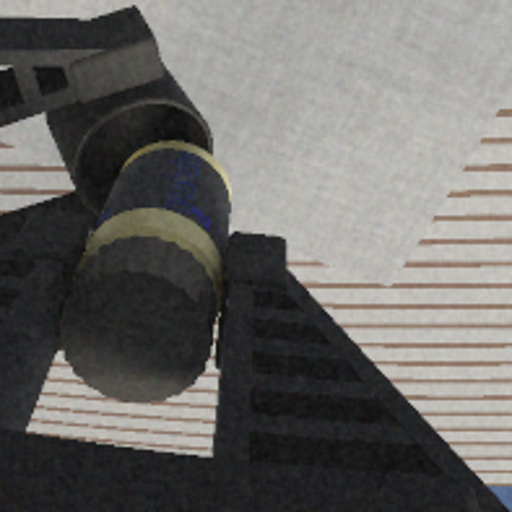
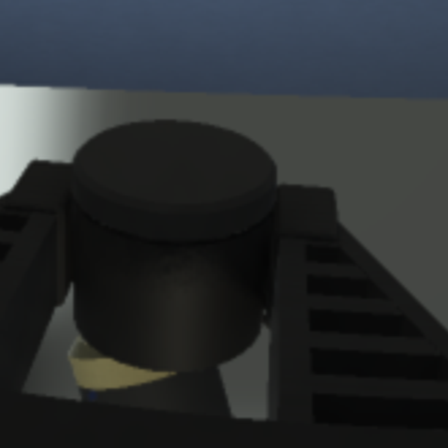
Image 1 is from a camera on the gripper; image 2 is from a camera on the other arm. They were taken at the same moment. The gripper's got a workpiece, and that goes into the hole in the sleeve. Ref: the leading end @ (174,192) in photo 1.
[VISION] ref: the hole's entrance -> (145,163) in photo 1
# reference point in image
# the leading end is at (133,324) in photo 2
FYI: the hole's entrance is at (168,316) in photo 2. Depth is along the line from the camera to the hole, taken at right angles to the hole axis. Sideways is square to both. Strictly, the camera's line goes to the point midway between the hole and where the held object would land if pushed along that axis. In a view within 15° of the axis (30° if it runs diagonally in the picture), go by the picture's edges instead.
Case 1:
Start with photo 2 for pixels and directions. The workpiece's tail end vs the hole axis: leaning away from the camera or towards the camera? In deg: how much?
Towards, 24 deg

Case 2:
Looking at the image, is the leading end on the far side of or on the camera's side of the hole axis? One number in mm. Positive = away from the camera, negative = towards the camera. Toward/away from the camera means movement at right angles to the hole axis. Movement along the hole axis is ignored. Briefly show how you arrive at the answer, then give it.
Photo 2: leading end at (133,324), hole at (168,316)
Photo 1: leading end at (174,192), hole at (145,163)
Let g be the gap along the axis, d the offset away from photo 2's camera, and s the offset to the right in photo 2
s ≈ -5.4 mm
In photo 2 it looks 1.6 mm out along the axis: 0.82 g - 0.57 d - 0.01 s = 1.6
In photo 1 it looks 2.0 mm across the axis (right is positive): 0.95 d + 0.31 s = 2.0
Solving: g = 4.6 mm, d = 3.9 mm
So: +3.9

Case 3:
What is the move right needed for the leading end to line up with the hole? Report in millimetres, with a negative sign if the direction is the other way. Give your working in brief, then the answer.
Leading end at (133,324), hole at (168,316)
Gap along the axis ≈ 4.6 mm
Pushed straight in, it lands at (133,300)
Its miss has a component of 34.5 px left
Scale that way ≈ 6.41 px/mm
Offset = 34.5 / 6.41 = 5.4 mm
So: +5.4

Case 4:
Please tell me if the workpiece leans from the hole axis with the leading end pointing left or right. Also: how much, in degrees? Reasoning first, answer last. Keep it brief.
Leading end at (133,324)
10 mm back along its center line: (149,381)
If it were straight, that would be at (132,372)
The difference has a component of 17.7 px right
At about 6.12 px/mm, that's 17.7 / 6.12 = 2.9 mm
Its tail end leans asin(2.9 / 10) = 17° that way, so its leading end points left
So: Left, 17 deg
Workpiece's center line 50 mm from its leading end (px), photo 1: (141,312)
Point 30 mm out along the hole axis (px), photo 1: (199,254)
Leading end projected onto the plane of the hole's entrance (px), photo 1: (166,180)

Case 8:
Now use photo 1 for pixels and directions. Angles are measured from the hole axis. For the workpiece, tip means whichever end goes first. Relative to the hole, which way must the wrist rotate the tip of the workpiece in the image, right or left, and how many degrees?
Left, 16 degrees
